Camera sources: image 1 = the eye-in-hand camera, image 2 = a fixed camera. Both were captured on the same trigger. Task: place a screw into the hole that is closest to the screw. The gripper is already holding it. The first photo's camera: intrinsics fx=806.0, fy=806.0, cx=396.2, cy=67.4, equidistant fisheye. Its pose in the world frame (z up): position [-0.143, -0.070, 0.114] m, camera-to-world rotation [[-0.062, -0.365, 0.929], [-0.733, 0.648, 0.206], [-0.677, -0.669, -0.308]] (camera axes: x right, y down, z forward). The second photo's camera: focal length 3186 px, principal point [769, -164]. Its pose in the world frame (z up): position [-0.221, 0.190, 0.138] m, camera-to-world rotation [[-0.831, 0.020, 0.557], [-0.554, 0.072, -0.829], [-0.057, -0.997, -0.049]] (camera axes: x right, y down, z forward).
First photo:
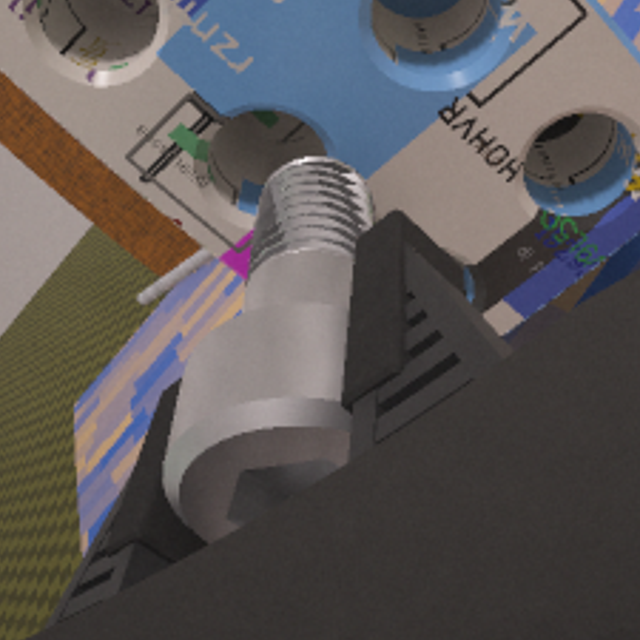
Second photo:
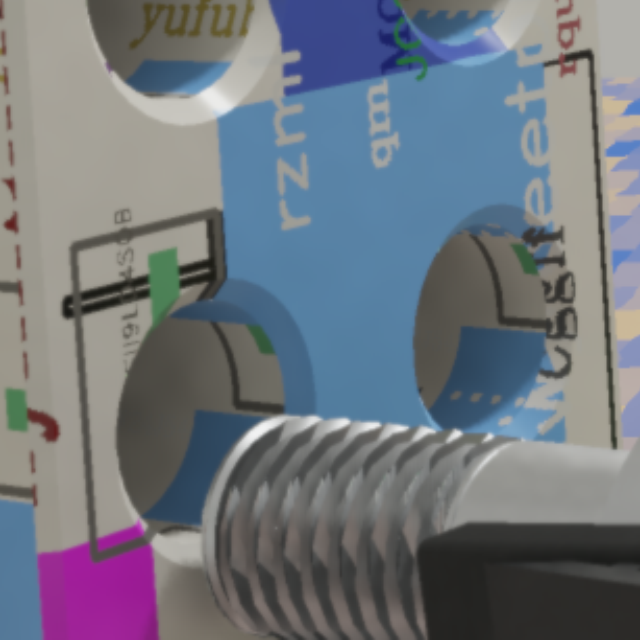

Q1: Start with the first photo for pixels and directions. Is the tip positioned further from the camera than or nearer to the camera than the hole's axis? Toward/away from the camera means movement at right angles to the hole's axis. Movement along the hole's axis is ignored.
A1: further
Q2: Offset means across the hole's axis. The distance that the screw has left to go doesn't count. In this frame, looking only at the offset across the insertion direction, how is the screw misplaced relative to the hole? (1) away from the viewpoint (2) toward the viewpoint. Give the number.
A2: 1
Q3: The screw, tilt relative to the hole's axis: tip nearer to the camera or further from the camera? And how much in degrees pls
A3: 0°
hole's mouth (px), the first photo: [266, 170]
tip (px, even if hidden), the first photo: [316, 204]
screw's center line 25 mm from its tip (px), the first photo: [312, 293]
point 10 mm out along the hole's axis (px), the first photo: [261, 200]
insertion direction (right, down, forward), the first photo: [-0.06, -0.37, 0.93]
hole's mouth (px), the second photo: [219, 422]
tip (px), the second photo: [272, 524]
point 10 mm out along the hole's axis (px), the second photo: [303, 431]
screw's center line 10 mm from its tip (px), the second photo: [357, 535]
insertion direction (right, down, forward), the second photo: [-0.83, 0.02, 0.56]
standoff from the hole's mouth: 3 mm
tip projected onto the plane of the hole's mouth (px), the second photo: [248, 520]
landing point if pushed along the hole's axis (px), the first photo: [317, 195]
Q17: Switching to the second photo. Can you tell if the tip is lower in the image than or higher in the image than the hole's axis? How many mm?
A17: 8 mm lower
